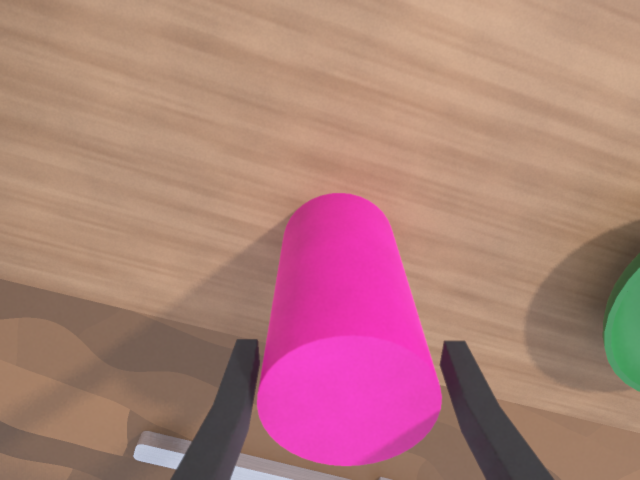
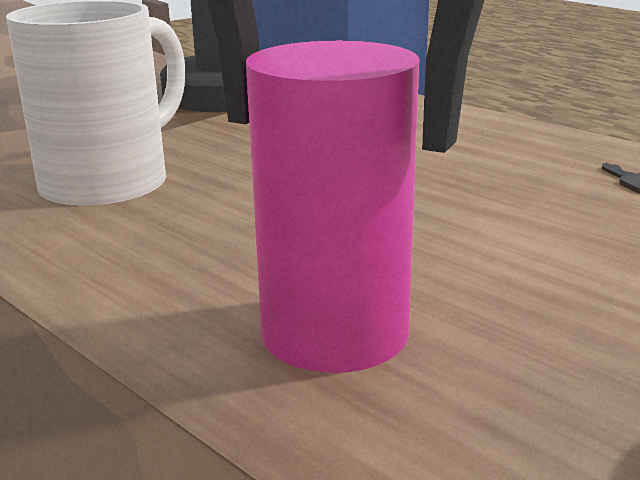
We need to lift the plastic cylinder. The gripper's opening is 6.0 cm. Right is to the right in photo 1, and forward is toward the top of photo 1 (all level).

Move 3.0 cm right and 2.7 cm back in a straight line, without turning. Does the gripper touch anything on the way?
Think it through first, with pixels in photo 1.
Path of the gripper's tip: [350, 352] to [432, 411]
Height above the table: 7.4 cm to 7.4 cm
After 0.4 cm, a finger hits the plastic cylinder at [259, 401].
Answer: Yes
